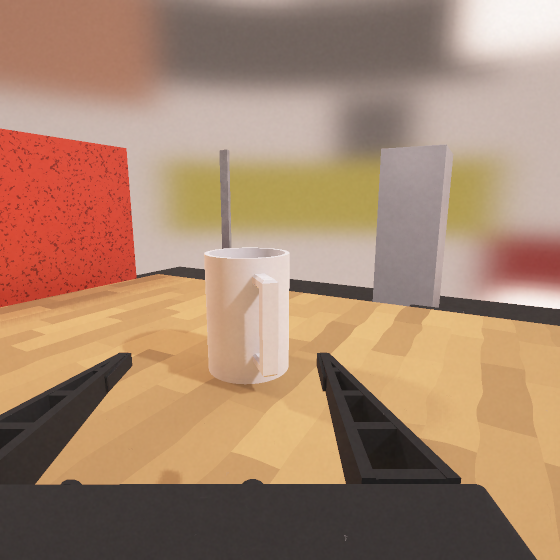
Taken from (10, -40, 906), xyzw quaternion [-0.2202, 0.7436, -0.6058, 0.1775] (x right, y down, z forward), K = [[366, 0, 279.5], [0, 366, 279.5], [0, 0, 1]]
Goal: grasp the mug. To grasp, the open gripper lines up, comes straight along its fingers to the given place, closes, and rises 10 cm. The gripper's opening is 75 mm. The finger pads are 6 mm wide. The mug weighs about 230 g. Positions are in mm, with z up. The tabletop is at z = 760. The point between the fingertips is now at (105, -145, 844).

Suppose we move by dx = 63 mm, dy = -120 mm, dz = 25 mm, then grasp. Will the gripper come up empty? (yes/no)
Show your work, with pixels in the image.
Open fingertips: (216, 253) and (315, 253)
Their height above the table: 109 mm
Way in: clear.
Between the pads: nothing. They close 14 mm to the side of it.
Answer: yes
